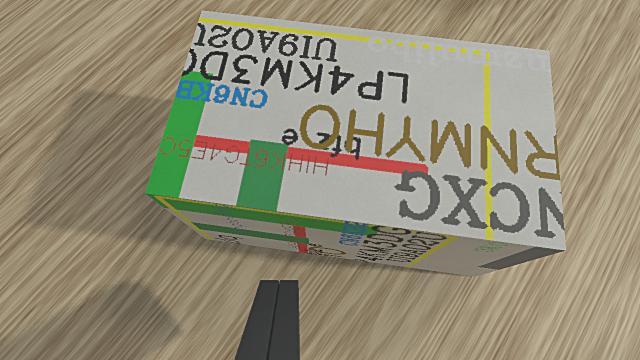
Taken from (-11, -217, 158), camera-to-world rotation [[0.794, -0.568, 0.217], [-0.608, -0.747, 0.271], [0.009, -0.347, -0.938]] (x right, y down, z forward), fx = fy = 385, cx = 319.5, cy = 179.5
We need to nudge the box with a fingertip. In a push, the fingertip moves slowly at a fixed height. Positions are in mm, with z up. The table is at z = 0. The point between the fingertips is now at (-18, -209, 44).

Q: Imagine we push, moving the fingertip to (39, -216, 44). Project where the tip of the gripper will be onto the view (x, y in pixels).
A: (445, 215)

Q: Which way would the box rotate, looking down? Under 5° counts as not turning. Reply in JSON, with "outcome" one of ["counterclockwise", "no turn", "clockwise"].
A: {"outcome": "counterclockwise"}

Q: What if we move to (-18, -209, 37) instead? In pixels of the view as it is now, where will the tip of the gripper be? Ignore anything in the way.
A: (282, 314)
